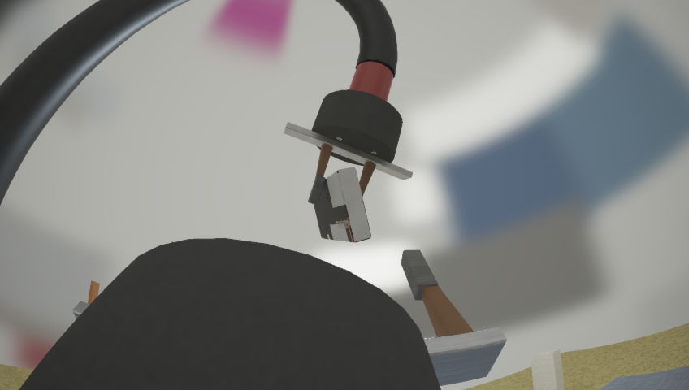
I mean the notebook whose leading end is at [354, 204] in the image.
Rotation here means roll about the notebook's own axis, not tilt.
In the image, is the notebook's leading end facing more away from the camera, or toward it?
toward
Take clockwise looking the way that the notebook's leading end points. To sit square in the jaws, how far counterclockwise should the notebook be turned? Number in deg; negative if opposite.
31
